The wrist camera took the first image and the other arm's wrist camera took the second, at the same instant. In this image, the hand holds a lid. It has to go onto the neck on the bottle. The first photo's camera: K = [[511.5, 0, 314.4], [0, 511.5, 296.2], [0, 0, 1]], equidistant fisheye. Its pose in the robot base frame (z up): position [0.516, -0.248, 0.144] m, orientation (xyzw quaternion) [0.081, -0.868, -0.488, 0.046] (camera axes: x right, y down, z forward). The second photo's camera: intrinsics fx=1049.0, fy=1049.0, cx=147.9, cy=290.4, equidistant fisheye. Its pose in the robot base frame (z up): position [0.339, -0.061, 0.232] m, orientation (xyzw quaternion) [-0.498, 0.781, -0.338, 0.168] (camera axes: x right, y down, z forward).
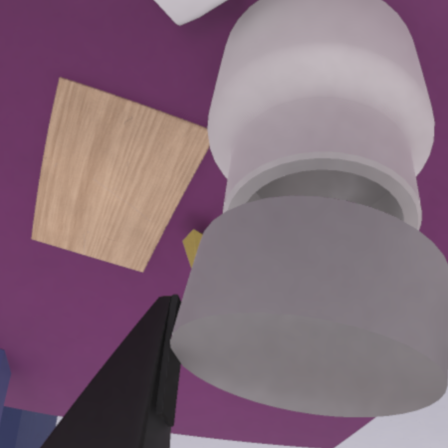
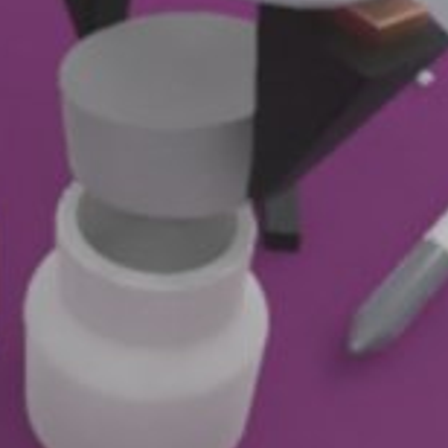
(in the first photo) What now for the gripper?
Swing the lid's back end 9 degrees right and 3 degrees toward the camera, pivoting on its leading end. Shift the lid 0.6 cm away from the camera. Then push it straight on.
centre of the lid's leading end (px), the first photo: (323, 276)
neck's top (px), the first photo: (322, 228)
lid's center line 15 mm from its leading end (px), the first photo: (312, 343)
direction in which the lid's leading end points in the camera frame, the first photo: [0.15, -0.87, 0.47]
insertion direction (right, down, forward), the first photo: [0.00, -0.85, 0.52]
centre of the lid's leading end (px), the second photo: (184, 149)
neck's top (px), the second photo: (157, 216)
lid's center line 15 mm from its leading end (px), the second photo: (181, 92)
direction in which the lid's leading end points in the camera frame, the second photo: [0.06, 0.76, 0.65]
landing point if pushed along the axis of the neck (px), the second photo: (176, 207)
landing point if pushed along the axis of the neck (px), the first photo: (322, 211)
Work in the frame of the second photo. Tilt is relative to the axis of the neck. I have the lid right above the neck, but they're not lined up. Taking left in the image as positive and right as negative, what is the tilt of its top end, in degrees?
8°
